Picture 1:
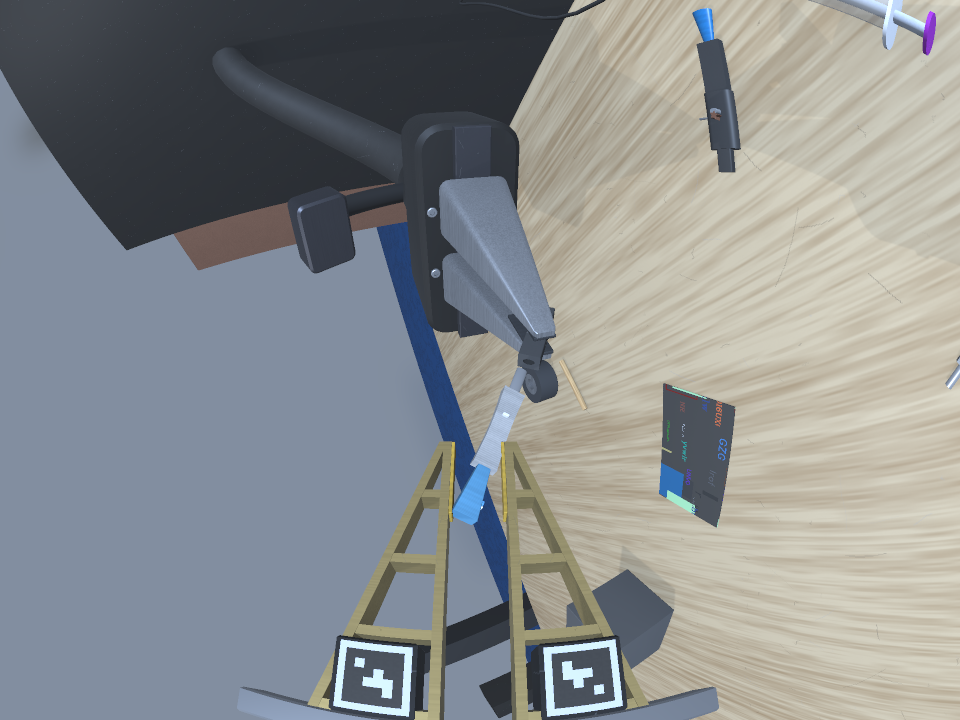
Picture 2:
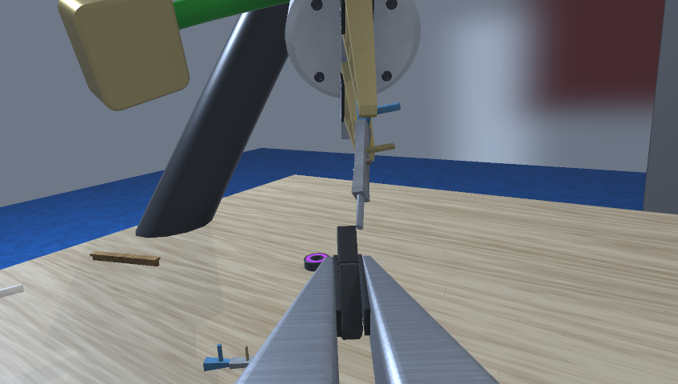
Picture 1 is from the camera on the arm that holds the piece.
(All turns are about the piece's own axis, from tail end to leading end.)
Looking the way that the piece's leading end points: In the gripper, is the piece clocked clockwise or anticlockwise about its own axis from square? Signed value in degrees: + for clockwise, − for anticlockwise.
20
